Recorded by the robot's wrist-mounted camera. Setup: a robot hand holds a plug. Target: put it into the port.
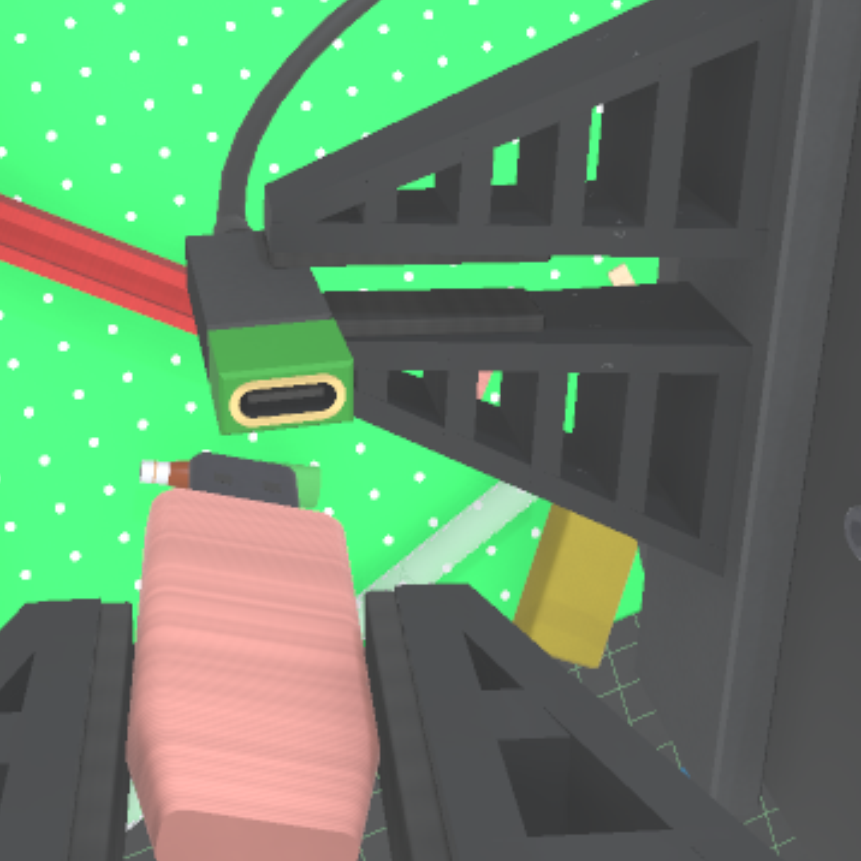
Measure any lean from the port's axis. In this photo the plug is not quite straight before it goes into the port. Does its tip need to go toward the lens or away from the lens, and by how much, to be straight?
Toward the lens, 2°

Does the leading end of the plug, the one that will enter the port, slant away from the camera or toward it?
away

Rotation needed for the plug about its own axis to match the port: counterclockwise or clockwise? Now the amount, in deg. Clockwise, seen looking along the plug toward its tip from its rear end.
counterclockwise, 13°

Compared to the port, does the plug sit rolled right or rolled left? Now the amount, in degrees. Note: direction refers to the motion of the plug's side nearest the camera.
right, 13°

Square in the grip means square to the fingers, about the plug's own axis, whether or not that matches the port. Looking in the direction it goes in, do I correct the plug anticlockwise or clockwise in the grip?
anticlockwise

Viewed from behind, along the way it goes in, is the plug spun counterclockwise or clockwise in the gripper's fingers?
clockwise

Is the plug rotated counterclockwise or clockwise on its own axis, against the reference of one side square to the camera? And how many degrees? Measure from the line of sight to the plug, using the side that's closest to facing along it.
clockwise, 14°

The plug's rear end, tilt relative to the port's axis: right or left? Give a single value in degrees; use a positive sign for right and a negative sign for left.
-7

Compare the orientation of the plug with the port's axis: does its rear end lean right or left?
left

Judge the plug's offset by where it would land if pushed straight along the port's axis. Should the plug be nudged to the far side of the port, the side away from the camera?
Yes

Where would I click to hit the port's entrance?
(287, 400)

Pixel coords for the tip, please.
(242, 471)

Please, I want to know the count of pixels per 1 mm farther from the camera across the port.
10.3

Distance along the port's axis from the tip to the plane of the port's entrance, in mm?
11.0 mm

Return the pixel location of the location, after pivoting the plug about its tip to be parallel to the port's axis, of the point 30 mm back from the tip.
(325, 809)

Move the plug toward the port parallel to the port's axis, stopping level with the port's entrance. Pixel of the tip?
(224, 395)
